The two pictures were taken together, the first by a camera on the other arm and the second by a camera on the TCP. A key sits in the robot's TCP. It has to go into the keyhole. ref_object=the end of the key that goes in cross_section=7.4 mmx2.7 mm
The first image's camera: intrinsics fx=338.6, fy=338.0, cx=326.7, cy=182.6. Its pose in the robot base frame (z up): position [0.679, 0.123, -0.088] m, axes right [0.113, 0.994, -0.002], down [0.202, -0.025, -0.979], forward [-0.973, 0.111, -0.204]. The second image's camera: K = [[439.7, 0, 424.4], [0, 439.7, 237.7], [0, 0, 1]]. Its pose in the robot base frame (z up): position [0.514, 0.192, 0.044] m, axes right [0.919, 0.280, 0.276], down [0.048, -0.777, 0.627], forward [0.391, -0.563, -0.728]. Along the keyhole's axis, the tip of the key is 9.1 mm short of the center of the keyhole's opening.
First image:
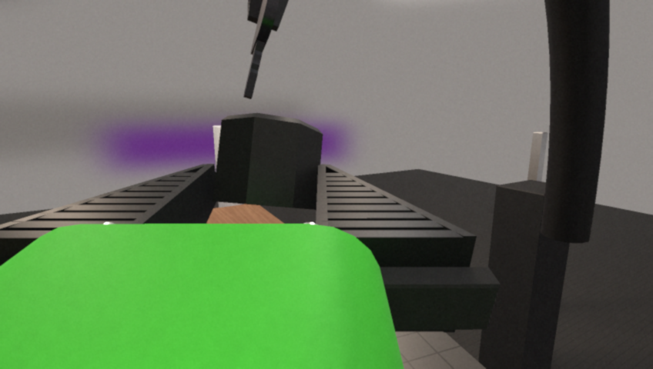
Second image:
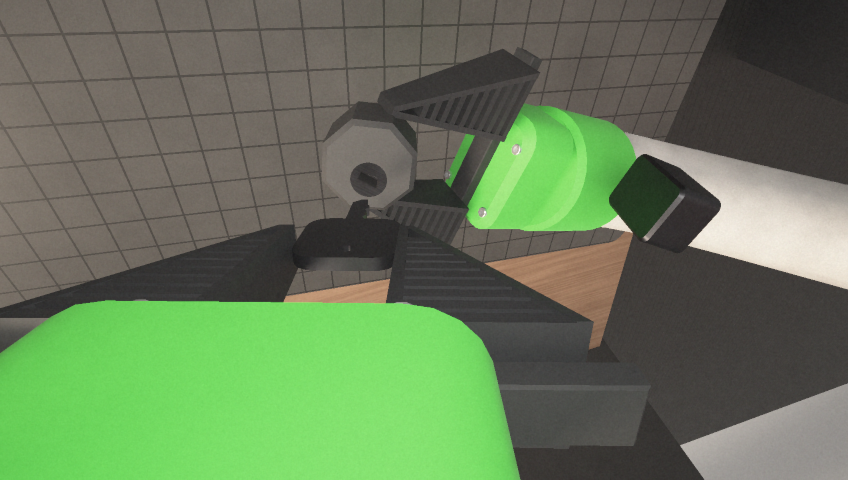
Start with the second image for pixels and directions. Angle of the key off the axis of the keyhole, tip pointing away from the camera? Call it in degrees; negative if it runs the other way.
+6

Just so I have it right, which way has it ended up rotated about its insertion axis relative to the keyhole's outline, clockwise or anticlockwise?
Anticlockwise

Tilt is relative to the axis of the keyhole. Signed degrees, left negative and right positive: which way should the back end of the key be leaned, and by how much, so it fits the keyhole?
+4°

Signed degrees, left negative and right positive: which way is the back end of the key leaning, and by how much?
-4°

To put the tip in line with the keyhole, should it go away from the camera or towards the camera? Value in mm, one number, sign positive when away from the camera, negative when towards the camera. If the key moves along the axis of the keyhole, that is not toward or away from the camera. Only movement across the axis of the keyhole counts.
-5.1

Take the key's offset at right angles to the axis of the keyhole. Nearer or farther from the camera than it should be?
farther
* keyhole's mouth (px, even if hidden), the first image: (260,124)
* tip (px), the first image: (247,97)
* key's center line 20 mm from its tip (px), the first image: (259,45)
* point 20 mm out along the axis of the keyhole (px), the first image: (265,69)
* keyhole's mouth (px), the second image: (368,180)
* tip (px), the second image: (364,203)
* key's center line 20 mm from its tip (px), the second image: (357,223)
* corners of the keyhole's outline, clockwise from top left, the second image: (360,172), (379,181), (376,187), (357,178)
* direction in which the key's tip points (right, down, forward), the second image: [-0.01, -0.39, 0.92]
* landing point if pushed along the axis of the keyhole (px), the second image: (366,192)
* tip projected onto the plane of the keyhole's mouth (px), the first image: (245,122)
